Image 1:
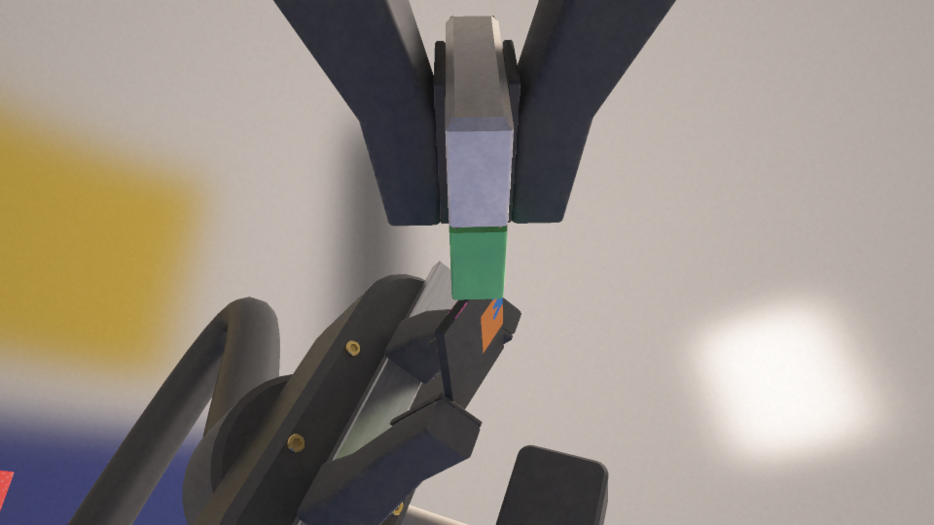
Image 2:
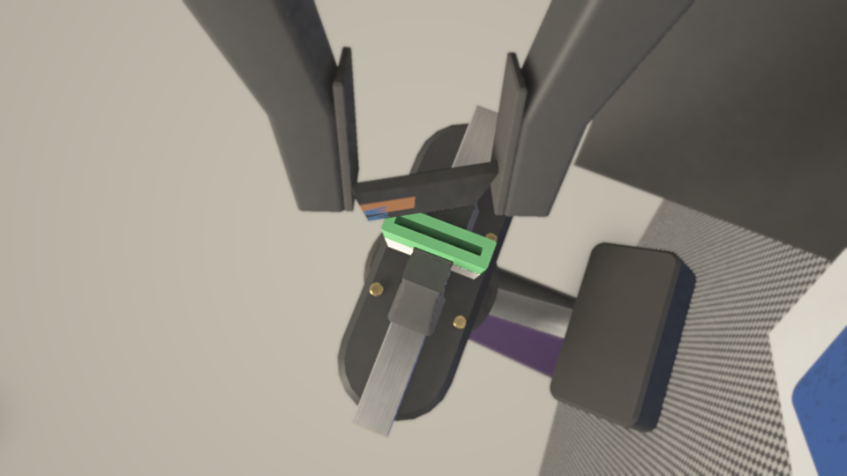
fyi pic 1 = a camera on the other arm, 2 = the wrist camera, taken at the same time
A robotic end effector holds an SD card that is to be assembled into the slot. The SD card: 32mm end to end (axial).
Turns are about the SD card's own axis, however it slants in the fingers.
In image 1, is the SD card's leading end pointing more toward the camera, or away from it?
toward
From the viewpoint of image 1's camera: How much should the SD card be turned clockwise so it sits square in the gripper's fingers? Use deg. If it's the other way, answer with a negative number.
-10
